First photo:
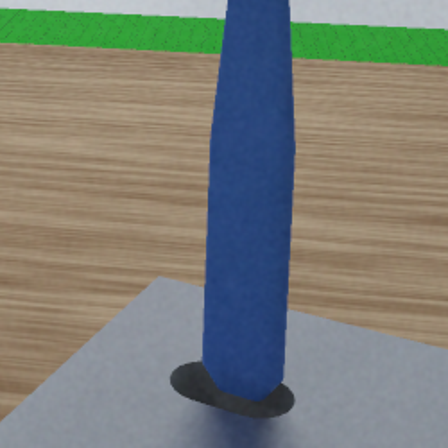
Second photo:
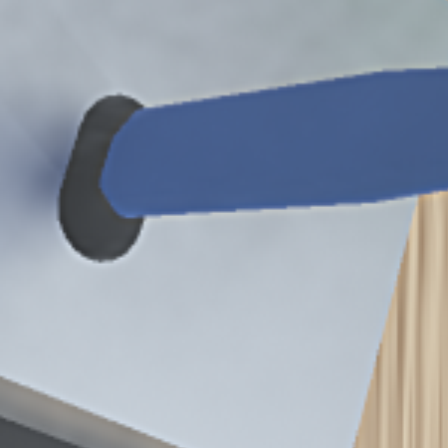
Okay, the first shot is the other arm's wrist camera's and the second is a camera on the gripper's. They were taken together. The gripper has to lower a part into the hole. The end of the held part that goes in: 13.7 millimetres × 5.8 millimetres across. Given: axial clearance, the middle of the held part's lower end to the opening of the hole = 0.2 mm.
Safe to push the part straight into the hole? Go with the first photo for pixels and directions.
Yes. It's lined up and straight, so guide it straight in.
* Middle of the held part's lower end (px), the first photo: [241, 390]
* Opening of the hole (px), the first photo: [231, 388]
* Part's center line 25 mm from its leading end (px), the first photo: [247, 247]
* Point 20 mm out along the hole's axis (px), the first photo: [236, 274]
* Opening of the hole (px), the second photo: [111, 178]
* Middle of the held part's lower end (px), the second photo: [116, 165]
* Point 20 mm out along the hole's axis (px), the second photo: [219, 167]
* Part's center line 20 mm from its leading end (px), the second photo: [226, 153]
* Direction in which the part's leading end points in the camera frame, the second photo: [-0.59, -0.01, 0.80]
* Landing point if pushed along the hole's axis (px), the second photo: [116, 165]
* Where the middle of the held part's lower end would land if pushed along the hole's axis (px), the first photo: [241, 391]
